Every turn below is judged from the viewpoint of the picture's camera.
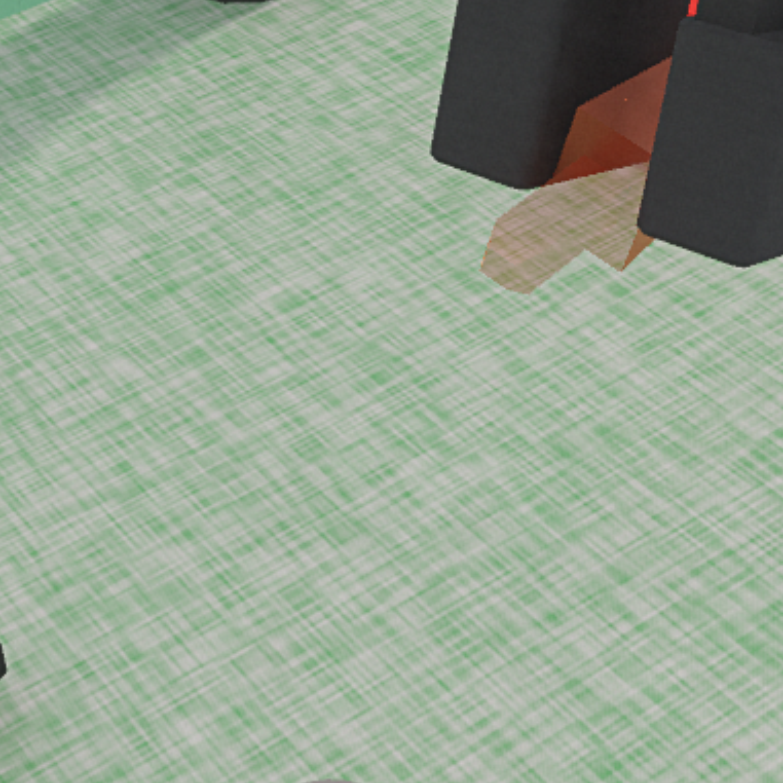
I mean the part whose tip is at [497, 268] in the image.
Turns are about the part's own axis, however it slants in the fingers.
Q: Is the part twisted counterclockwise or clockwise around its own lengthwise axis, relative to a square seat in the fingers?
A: clockwise
